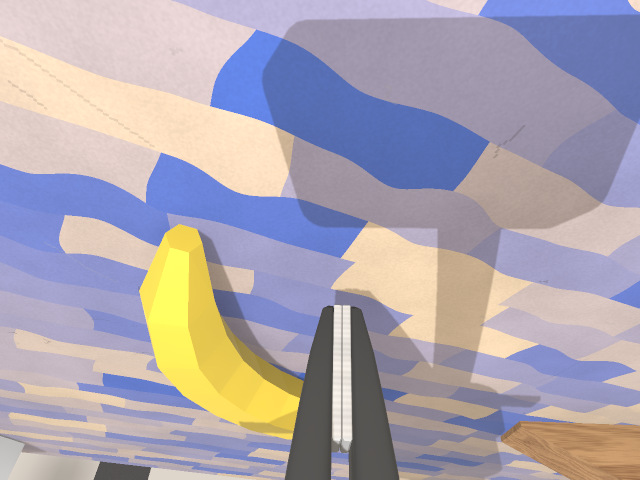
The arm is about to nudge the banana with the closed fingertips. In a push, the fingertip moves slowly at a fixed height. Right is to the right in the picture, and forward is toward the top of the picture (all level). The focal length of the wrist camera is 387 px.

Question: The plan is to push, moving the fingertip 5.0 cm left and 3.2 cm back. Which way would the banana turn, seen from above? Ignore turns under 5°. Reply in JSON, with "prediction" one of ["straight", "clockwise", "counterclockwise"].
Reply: {"prediction": "counterclockwise"}

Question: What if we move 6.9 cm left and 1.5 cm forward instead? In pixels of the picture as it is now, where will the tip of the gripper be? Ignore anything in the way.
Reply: (84, 276)

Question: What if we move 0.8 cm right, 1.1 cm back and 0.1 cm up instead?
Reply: (365, 337)
